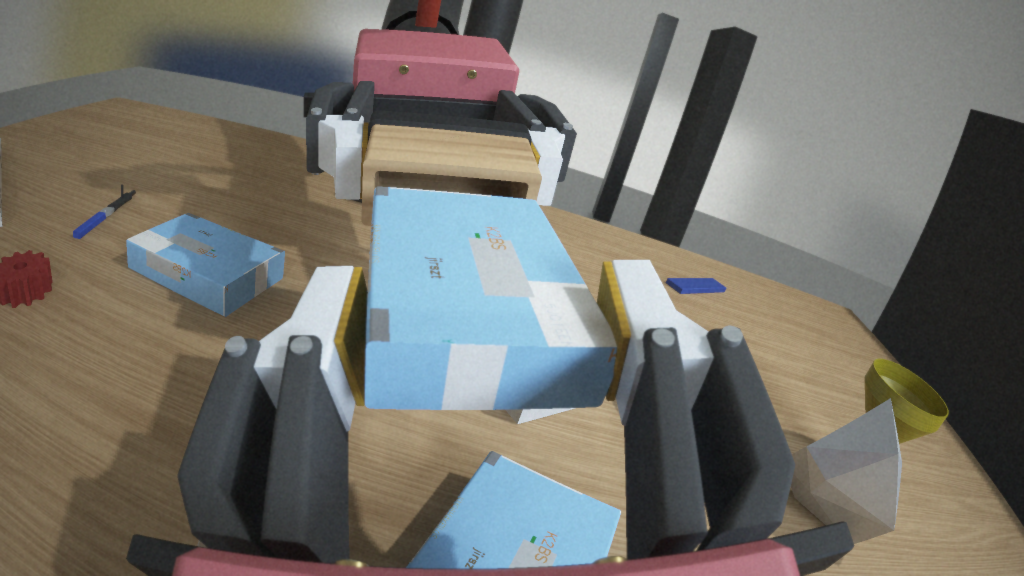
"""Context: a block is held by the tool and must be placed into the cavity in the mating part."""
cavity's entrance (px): [450, 199]
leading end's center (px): [454, 217]
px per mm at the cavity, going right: 2.8
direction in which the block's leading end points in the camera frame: [-0.20, -0.54, 0.82]
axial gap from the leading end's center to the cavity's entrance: 16.7 mm
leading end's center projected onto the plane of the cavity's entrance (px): [452, 191]
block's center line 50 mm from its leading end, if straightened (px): [463, 328]

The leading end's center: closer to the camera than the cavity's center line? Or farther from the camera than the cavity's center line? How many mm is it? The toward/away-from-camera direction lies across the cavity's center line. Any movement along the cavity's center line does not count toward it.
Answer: closer, 2.9 mm

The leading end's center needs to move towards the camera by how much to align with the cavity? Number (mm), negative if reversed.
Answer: -2.9

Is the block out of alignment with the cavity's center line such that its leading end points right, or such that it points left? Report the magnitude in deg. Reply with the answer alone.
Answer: left, 4°

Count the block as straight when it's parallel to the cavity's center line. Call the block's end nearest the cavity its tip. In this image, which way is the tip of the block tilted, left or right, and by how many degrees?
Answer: Left, 4 degrees

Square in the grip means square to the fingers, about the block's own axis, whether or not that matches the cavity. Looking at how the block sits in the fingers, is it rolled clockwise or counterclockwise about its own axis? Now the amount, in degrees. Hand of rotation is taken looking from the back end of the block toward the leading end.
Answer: clockwise, 11°

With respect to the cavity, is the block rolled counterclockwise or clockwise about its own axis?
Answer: clockwise

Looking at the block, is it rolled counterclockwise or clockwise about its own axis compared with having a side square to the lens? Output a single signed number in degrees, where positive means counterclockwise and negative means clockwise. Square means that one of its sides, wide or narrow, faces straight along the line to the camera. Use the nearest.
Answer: -21

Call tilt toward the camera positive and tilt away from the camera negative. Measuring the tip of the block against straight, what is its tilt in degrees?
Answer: -8°

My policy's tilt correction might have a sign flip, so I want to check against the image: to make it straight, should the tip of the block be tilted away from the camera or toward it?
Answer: The tip should be tilted toward the camera.
